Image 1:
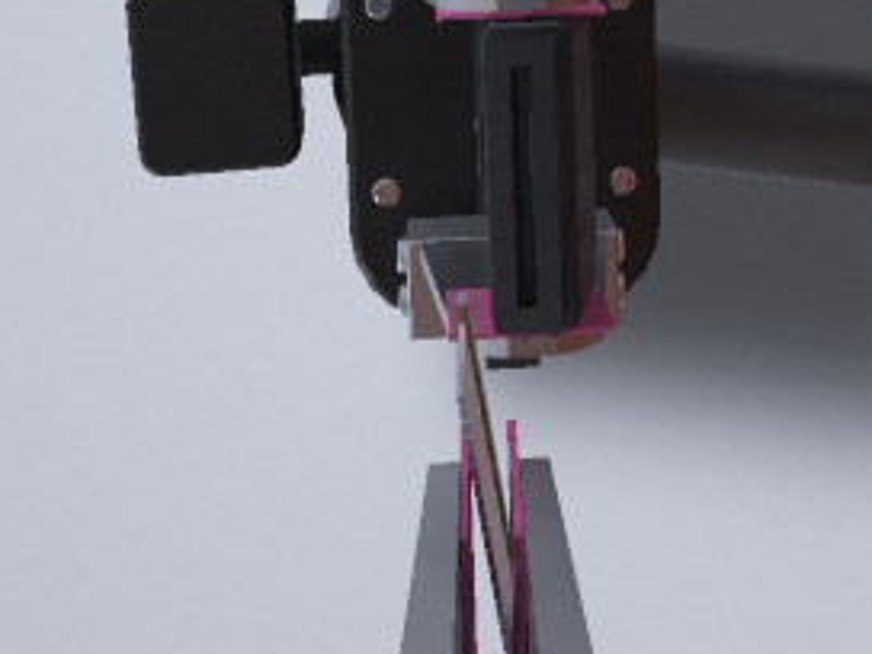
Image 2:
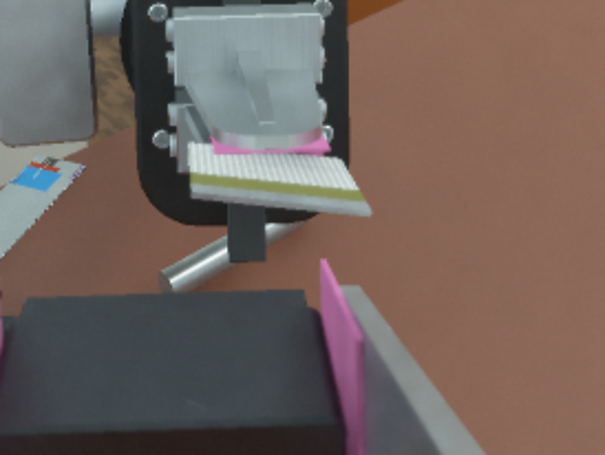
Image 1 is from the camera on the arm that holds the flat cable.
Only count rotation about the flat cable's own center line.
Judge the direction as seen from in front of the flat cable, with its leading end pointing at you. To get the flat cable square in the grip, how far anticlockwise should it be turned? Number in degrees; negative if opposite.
8
